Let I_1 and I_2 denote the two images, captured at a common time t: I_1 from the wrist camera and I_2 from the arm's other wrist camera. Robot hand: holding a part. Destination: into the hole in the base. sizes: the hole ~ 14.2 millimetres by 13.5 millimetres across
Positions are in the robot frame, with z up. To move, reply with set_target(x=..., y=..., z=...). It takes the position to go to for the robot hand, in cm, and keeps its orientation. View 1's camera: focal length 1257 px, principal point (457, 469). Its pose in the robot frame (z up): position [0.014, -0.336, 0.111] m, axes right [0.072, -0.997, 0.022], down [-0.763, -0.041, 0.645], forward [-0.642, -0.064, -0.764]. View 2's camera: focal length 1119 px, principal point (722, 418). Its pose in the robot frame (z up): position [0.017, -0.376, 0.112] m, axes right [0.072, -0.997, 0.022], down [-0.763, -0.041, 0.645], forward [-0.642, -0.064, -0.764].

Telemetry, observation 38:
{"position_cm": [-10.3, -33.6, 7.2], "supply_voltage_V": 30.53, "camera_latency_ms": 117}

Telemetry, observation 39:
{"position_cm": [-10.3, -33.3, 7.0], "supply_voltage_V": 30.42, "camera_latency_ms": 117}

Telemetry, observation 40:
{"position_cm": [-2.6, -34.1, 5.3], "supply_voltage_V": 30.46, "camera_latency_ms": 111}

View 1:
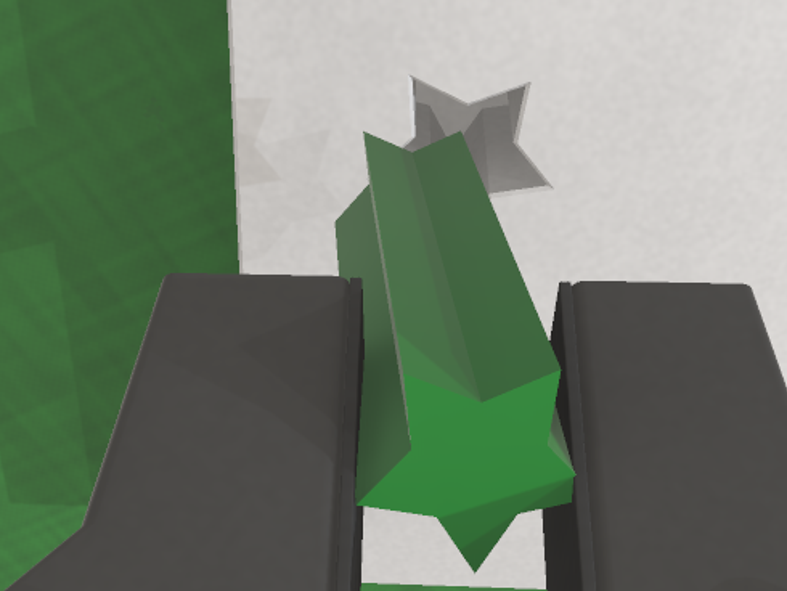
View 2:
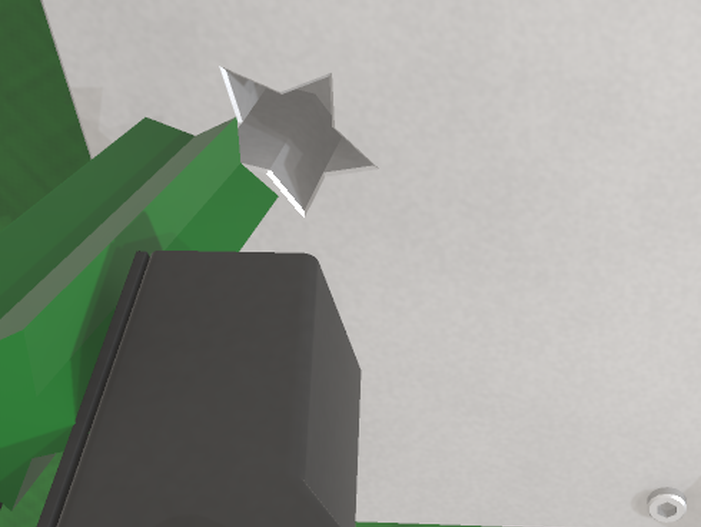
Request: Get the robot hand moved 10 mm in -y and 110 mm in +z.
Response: set_target(x=-2.6, y=-35.1, z=16.3)
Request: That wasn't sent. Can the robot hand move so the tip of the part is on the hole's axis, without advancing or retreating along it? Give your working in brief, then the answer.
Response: Now at [-2.6, -34.1, 5.3]
Move by [-0.1, -0.4, 0.0]
x: -2.6 - 0.1 = -2.7
y: -34.1 - 0.4 = -34.5
z: 5.3 + 0.0 = 5.3
Final answer: set_target(x=-2.7, y=-34.5, z=5.3)
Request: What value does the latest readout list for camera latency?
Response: 111 ms
